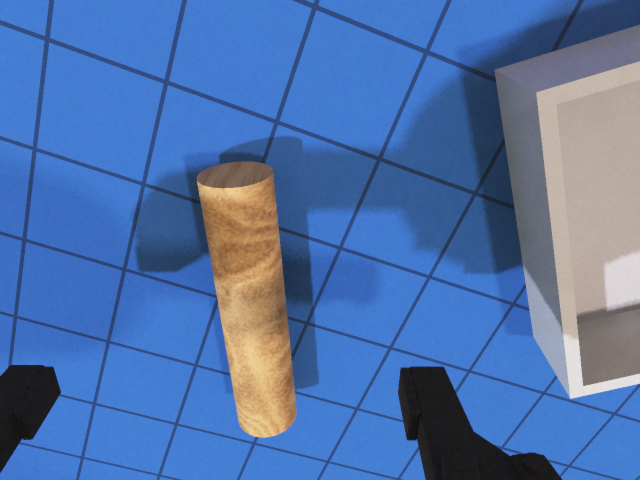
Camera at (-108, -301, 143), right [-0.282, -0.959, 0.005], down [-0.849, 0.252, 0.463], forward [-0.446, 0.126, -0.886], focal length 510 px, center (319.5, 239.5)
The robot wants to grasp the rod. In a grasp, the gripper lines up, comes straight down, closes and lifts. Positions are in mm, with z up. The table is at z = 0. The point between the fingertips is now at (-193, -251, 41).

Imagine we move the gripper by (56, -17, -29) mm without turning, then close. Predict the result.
The fingers miss it, and close on air.
